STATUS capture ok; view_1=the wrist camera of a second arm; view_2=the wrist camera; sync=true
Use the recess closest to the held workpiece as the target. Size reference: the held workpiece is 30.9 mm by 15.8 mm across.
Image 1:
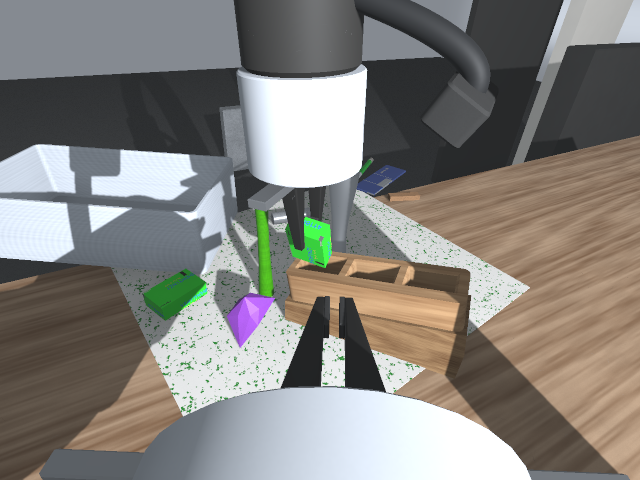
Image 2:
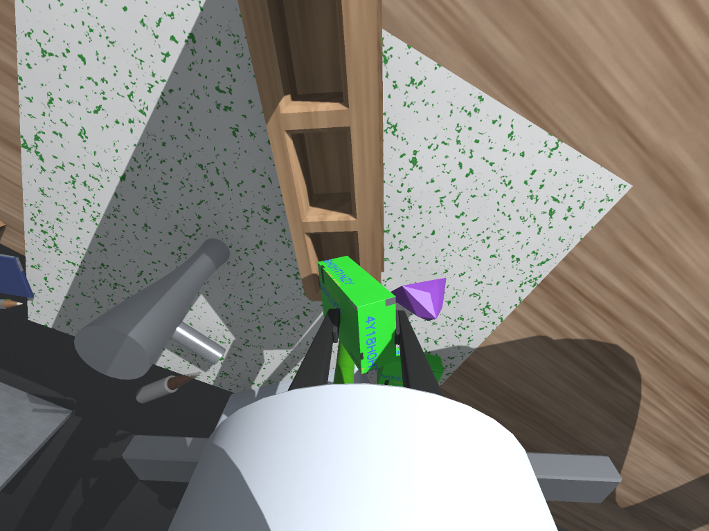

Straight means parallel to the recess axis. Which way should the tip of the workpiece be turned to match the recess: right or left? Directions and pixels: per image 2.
Right
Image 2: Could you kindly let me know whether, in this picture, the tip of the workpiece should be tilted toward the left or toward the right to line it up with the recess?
The tip should be tilted toward the right.
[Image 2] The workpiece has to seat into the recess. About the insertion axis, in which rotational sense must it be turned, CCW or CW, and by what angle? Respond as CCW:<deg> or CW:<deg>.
CCW:3
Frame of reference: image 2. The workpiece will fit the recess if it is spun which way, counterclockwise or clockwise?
counterclockwise
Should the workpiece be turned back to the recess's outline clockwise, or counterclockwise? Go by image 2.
counterclockwise
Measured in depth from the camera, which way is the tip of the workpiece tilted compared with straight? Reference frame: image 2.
Away from the camera
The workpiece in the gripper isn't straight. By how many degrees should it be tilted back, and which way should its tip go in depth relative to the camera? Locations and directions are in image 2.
20°, tip toward the camera
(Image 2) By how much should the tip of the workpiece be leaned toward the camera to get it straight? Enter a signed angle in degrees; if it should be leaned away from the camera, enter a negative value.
20°
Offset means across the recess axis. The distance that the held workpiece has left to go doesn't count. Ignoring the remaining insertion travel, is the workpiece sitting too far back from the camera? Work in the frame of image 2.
Yes.
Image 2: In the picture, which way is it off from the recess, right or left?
right
